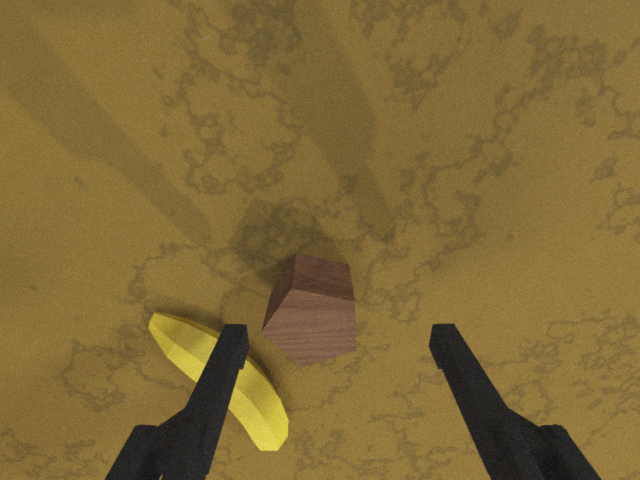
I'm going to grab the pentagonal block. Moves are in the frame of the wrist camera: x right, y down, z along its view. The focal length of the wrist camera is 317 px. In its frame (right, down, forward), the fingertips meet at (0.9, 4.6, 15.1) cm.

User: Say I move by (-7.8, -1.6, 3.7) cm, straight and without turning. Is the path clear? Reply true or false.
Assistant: false
